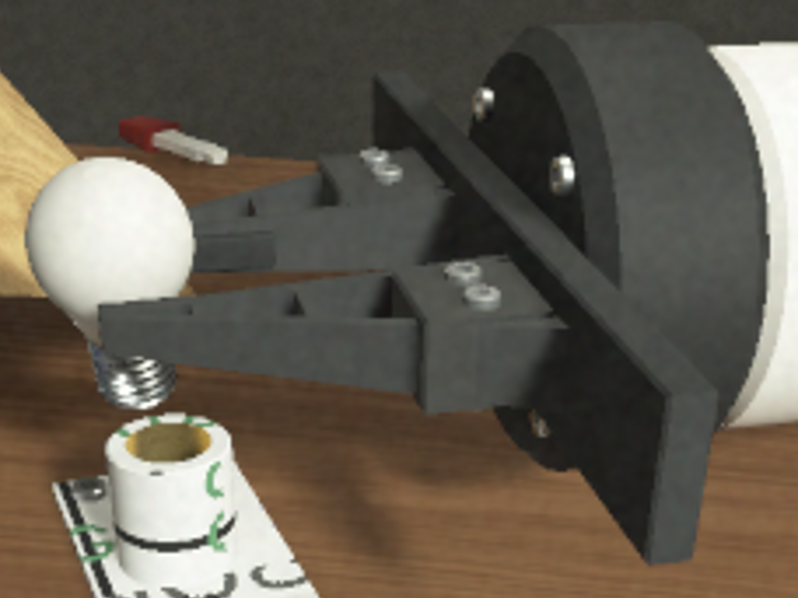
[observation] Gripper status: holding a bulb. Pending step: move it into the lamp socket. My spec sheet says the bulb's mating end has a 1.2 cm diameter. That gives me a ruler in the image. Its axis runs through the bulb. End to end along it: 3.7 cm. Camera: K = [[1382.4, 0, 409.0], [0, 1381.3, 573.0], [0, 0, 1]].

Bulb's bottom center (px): (138, 383)
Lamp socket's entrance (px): (168, 442)
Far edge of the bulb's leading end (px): (135, 357)
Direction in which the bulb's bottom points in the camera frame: [-0.01, 0.63, 0.78]
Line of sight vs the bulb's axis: 47°
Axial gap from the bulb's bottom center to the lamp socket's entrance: 10.2 mm
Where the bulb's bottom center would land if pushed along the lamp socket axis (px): (144, 444)
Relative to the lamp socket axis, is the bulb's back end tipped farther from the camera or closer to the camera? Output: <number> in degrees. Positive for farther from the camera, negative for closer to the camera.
-17
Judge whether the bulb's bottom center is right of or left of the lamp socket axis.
Left
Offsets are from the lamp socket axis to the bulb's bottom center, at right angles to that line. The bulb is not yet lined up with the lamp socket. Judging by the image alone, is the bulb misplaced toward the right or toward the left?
Toward the left
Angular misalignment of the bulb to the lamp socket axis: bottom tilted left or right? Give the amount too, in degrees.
Right, 4°
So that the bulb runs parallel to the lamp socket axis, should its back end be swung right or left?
Right
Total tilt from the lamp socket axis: 17°
